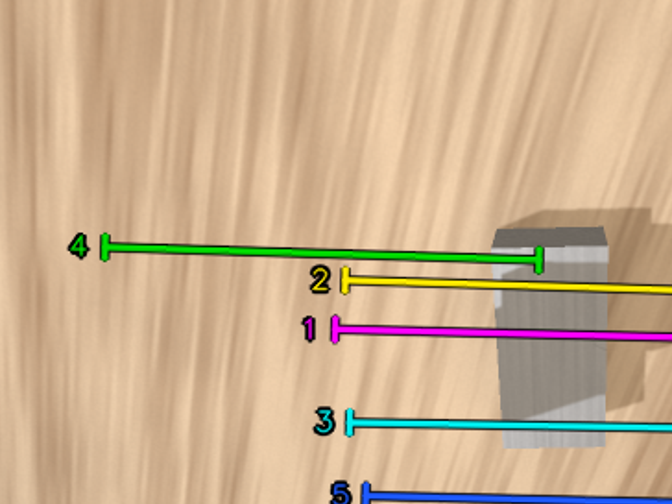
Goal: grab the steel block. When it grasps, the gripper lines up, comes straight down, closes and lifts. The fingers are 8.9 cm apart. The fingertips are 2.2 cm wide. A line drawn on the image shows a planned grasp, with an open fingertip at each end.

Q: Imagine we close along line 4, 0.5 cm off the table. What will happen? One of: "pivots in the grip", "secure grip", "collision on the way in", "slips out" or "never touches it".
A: collision on the way in
